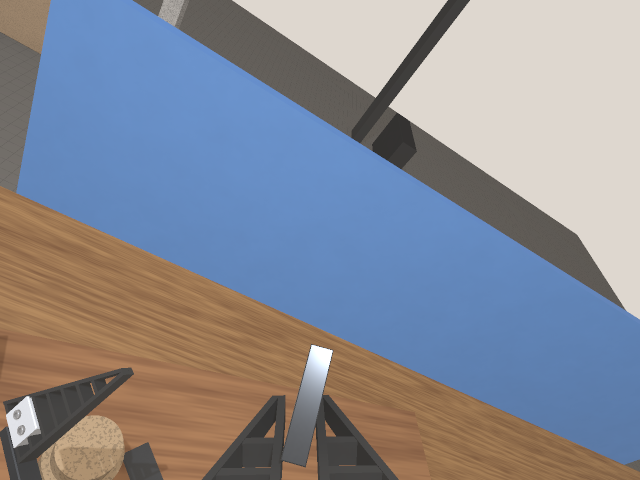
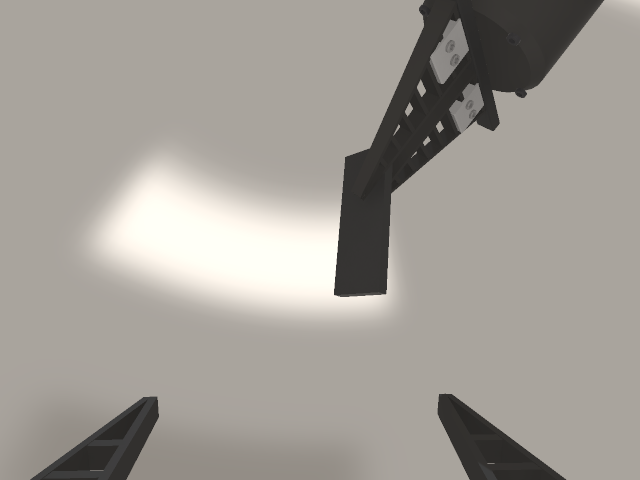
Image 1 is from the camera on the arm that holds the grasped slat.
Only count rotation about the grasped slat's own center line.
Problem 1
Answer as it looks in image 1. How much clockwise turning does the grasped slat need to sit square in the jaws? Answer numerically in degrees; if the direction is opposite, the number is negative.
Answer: -14.9
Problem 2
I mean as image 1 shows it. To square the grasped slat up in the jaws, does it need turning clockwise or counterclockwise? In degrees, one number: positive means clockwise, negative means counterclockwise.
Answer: -14.9
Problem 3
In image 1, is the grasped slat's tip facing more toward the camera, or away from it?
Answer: away
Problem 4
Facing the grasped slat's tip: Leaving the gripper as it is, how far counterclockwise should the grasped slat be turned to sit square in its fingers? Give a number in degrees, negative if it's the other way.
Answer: -14.9
